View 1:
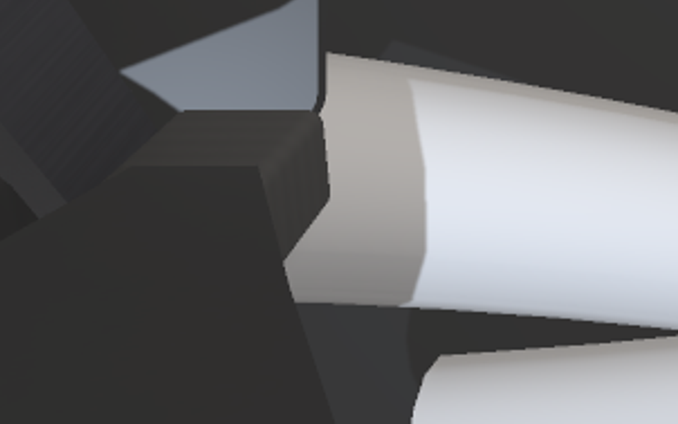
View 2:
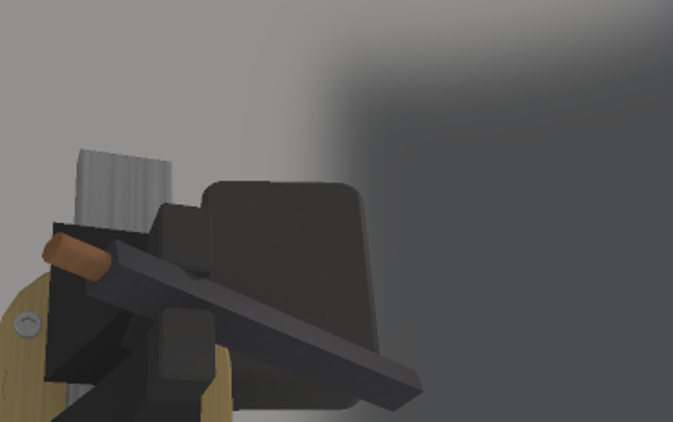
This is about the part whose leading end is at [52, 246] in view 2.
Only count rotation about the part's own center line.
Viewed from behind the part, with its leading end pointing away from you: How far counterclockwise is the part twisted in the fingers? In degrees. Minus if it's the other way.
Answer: -15
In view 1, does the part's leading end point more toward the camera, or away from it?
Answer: away
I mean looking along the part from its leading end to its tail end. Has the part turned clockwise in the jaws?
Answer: no
